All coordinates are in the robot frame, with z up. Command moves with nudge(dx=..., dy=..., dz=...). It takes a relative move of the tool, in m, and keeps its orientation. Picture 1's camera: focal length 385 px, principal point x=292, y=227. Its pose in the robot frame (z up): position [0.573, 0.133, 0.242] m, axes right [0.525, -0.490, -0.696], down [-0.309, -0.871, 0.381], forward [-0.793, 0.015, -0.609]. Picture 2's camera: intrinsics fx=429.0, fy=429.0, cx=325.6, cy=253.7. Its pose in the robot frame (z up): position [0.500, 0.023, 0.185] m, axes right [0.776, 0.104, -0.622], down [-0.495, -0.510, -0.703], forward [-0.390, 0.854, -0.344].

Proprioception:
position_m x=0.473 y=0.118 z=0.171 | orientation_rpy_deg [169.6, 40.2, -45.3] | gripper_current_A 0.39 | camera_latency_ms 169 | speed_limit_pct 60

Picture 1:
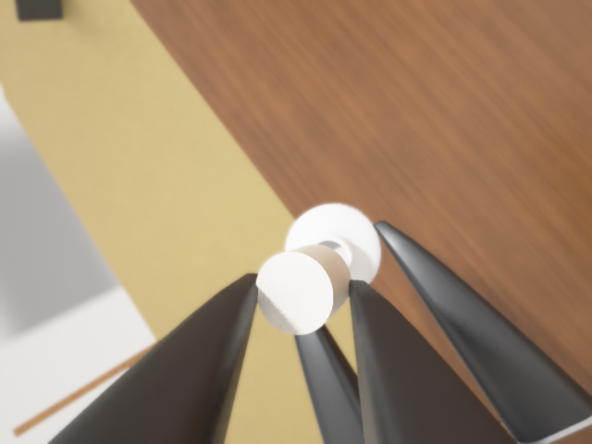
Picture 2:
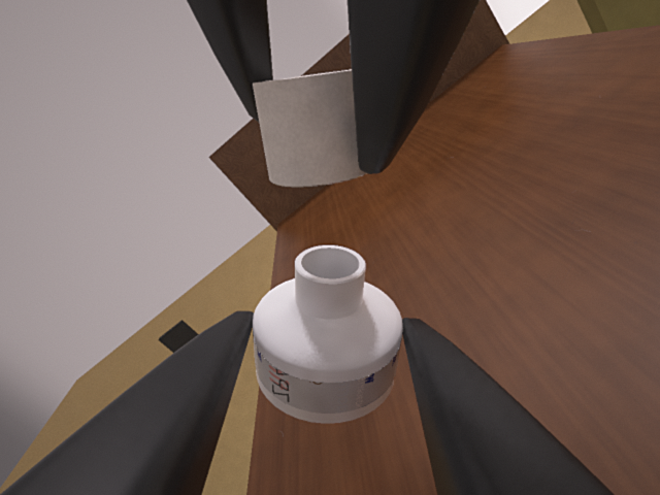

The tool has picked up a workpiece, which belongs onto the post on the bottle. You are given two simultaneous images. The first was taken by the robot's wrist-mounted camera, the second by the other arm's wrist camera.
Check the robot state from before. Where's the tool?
x=0.473 y=0.118 z=0.171

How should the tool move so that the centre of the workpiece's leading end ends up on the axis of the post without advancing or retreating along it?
nudge(dx=0.002, dy=0.002, dz=-0.002)
